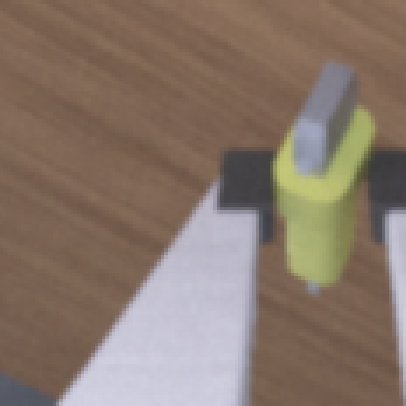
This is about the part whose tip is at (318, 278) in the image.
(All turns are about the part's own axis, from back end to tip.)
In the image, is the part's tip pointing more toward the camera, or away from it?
Away
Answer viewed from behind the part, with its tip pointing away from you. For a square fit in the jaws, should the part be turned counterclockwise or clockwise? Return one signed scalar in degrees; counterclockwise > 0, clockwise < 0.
24
